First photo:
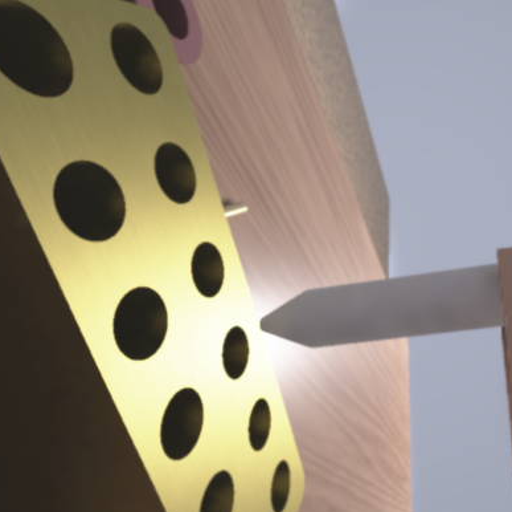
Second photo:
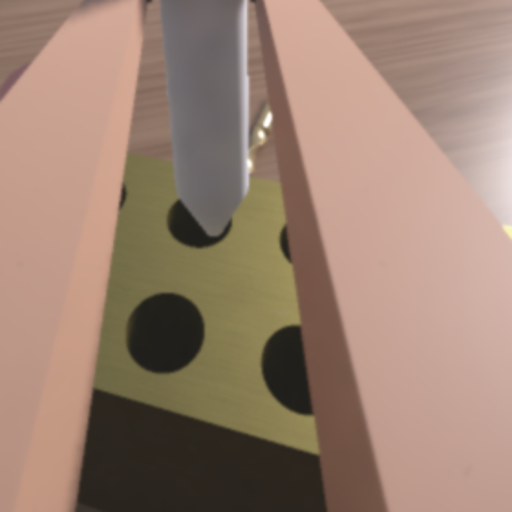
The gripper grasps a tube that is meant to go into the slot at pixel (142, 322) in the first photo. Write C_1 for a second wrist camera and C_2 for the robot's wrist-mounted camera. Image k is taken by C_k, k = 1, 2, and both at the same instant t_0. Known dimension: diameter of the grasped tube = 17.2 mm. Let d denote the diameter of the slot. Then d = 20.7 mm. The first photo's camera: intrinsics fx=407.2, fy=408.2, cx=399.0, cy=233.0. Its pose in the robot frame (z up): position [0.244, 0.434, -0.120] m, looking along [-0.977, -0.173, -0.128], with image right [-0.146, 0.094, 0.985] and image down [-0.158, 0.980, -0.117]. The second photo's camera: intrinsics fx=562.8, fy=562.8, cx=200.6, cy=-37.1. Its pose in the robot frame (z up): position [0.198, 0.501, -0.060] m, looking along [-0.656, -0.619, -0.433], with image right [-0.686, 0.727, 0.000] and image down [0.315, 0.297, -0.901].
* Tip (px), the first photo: (262, 324)
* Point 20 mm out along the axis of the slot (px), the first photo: (209, 316)
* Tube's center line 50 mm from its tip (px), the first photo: (425, 303)
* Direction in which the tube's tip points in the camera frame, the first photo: [-0.98, 0.15, 0.15]
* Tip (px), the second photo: (214, 228)
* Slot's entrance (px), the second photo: (165, 330)
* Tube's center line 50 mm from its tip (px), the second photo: (206, 63)
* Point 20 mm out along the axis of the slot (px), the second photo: (162, 279)
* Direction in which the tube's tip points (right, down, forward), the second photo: [0.04, 0.90, 0.43]
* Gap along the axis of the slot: 28.1 mm
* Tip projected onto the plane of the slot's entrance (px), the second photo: (213, 301)
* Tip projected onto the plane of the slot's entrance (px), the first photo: (177, 332)

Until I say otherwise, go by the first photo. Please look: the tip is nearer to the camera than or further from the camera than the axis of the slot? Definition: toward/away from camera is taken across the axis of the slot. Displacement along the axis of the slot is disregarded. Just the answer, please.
Further

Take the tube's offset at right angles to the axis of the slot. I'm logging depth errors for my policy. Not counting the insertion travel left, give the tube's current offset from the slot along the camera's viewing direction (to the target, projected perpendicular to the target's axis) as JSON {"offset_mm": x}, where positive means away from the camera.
{"offset_mm": 14.3}

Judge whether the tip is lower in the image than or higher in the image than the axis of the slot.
Lower

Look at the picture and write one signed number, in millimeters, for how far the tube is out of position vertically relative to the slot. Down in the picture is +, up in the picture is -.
+3.8 mm

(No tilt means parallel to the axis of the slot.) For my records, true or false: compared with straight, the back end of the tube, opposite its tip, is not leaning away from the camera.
True

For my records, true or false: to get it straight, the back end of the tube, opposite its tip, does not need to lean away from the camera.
False

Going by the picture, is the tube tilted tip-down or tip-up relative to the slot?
tip-down

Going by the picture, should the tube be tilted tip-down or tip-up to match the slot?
tip-up

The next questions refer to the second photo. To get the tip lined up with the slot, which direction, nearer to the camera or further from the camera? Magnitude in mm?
Nearer, 7.4 mm

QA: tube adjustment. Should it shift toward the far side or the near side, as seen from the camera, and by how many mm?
Near side, 7.4 mm

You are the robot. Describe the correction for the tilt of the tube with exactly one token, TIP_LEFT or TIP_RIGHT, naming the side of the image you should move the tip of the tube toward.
TIP_LEFT

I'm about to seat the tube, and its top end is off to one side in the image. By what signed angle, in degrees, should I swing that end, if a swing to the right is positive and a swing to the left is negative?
3°
